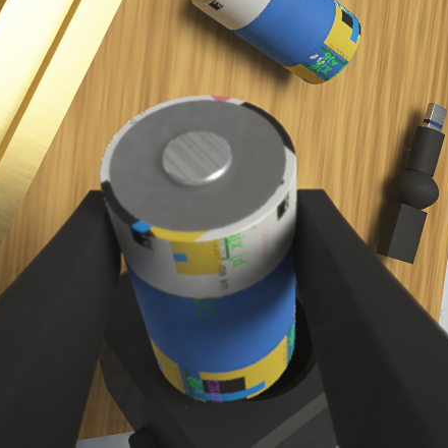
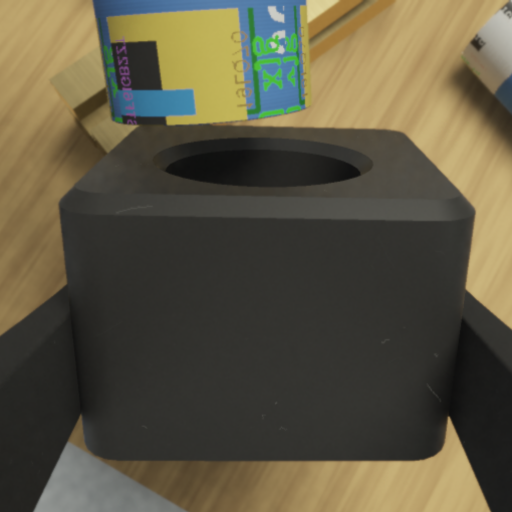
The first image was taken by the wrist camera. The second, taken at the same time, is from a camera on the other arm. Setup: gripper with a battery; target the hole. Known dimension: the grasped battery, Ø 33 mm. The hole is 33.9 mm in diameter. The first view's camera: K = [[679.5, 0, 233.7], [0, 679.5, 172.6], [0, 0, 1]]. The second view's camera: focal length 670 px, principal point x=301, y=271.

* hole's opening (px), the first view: x=246, y=328
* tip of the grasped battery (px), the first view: x=224, y=335
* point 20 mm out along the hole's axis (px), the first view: x=250, y=283
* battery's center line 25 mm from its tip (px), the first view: x=215, y=277
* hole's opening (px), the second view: x=264, y=158
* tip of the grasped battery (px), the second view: x=212, y=111
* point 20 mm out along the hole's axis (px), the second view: x=265, y=36
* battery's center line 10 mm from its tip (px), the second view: x=206, y=48
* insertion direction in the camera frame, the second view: [-0.03, 0.93, 0.38]
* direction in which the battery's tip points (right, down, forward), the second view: [0.06, 0.93, 0.35]
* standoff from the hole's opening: 8.1 mm
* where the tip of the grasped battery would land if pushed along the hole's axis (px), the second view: x=213, y=159
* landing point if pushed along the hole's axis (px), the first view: x=223, y=352
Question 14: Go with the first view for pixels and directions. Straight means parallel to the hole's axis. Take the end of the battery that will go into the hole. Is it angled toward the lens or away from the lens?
Away from the lens
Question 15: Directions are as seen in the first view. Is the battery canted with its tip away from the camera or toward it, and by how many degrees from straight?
Tip away from the camera, 1.9°
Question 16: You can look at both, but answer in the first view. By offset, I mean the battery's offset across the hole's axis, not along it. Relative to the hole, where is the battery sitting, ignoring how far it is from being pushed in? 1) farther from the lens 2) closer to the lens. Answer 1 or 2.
2
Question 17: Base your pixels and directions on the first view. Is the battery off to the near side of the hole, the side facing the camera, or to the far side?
near
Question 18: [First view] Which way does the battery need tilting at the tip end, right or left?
Left
